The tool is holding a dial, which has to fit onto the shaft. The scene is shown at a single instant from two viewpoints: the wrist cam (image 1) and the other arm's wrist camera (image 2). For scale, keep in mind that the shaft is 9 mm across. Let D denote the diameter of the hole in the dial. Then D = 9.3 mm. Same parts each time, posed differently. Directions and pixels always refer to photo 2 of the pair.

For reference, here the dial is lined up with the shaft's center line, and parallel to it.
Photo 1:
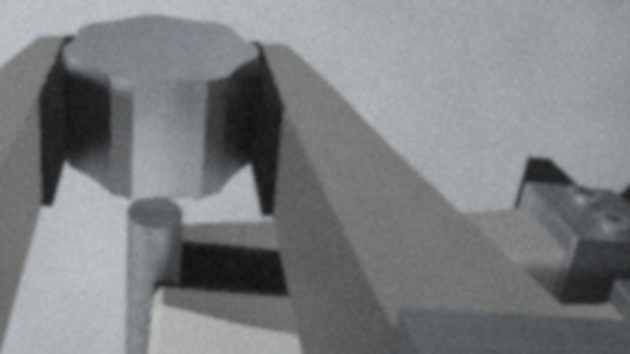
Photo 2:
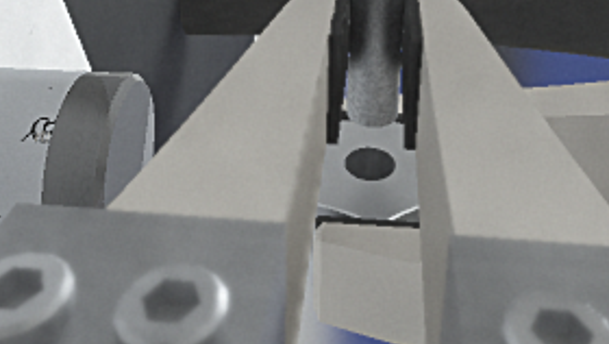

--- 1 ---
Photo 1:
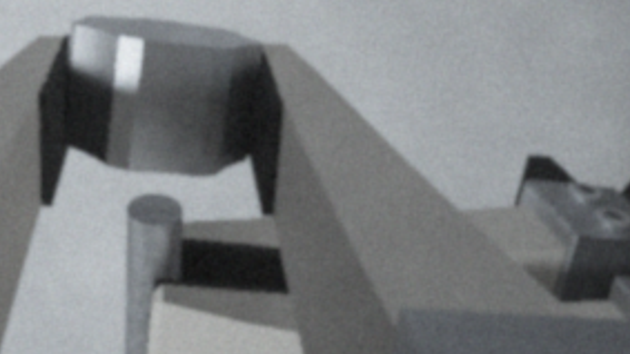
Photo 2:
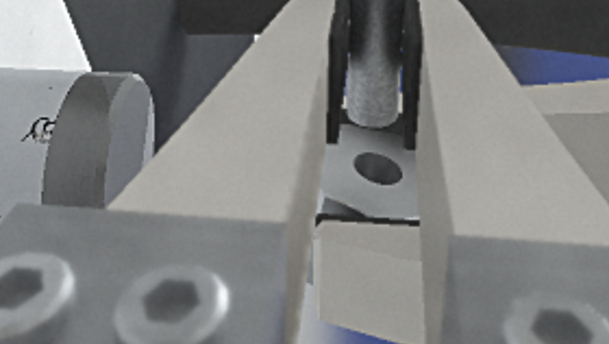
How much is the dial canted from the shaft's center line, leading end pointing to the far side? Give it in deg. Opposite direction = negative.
5
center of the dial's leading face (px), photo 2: (377, 168)
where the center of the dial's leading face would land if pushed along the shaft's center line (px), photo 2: (380, 110)
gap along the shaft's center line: 12.2 mm

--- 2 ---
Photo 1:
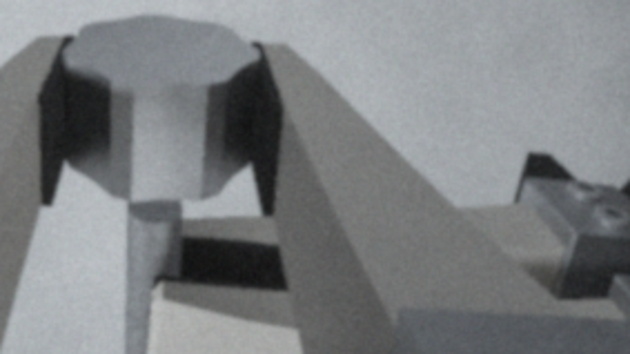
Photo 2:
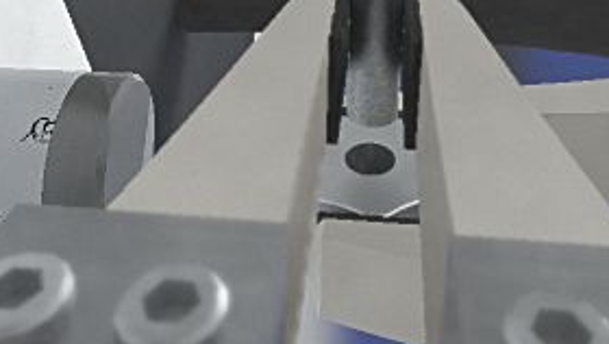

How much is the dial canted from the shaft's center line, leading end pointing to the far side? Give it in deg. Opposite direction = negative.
0
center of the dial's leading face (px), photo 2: (370, 158)
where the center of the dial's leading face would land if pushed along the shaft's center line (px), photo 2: (372, 112)
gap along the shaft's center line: 9.8 mm
